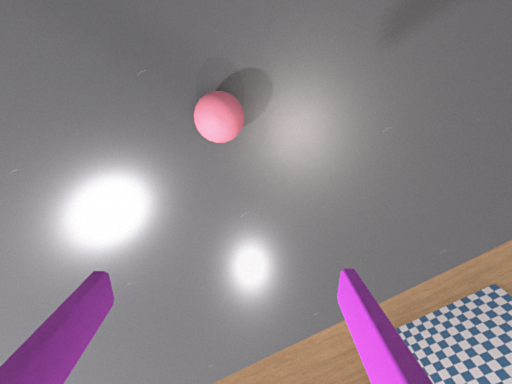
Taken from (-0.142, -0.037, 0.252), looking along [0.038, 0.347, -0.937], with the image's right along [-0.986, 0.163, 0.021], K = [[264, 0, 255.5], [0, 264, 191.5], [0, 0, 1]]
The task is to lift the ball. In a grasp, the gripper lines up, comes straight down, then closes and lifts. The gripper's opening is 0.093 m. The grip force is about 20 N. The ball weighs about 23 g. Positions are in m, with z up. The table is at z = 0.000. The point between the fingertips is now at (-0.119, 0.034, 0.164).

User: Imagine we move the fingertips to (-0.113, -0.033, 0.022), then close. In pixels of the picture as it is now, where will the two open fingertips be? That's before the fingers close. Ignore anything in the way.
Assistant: (160, 104) and (273, 104)

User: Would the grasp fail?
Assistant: No.

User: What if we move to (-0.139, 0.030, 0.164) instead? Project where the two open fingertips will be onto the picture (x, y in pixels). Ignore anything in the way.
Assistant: (155, 269) and (387, 267)

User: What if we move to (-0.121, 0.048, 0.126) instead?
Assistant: (156, 259) and (321, 258)

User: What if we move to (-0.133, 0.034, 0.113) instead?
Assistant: (177, 224) and (335, 223)

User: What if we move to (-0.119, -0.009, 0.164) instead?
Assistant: (68, 187) and (332, 186)

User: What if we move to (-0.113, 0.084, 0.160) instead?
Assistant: (139, 363) and (329, 360)

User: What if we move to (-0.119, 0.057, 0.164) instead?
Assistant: (130, 328) and (341, 325)

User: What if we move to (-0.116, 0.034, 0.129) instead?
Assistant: (138, 242) and (312, 241)
